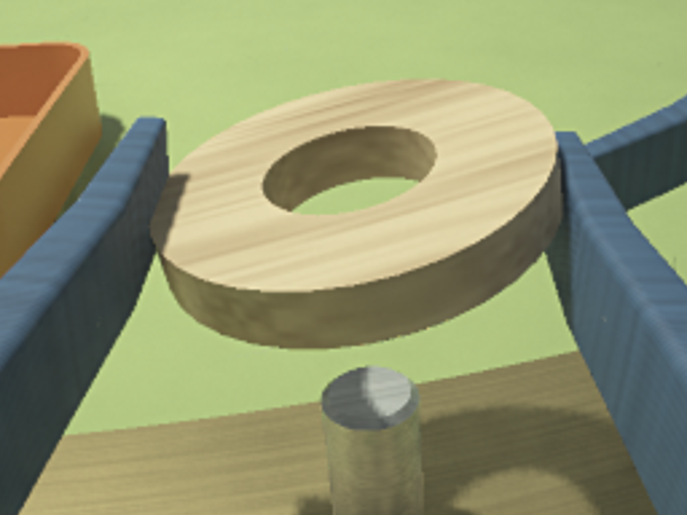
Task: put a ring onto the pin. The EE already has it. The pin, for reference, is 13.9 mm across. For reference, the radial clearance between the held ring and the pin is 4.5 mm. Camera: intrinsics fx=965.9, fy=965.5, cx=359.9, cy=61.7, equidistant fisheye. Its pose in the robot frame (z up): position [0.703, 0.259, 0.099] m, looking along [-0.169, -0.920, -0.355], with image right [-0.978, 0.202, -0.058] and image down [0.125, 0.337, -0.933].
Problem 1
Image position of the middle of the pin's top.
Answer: [369, 391]
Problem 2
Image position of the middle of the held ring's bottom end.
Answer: [361, 221]
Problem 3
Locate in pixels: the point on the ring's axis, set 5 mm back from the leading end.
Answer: [353, 189]
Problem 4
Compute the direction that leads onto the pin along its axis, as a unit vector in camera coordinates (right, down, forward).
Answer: [0.06, 0.93, 0.35]
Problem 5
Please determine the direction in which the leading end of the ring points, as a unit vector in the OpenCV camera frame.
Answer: [0.20, 0.91, 0.36]
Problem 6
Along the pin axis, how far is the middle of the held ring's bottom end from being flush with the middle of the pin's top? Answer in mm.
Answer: 25 mm
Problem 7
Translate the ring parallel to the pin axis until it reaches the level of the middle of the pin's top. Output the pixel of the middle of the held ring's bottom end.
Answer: [371, 366]
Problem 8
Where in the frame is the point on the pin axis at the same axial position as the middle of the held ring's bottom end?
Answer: [359, 244]
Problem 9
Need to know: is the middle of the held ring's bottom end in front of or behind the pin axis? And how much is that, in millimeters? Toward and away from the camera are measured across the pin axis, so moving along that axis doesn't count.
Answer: behind, 6 mm
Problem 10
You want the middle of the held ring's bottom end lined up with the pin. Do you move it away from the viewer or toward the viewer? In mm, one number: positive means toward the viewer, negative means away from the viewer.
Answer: 6
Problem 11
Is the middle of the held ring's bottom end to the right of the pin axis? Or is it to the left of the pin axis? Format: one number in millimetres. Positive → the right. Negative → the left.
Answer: 1
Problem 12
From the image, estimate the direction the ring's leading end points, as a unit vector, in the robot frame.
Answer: [-0.14, 0.01, -0.99]
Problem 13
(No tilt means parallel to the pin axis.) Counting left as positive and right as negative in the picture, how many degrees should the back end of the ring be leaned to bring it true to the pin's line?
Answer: -8°
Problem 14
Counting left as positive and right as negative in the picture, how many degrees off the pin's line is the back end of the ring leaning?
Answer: 8°
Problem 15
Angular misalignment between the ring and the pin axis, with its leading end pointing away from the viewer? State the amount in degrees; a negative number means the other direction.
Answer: 1
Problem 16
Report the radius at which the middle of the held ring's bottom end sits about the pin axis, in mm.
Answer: 6 mm
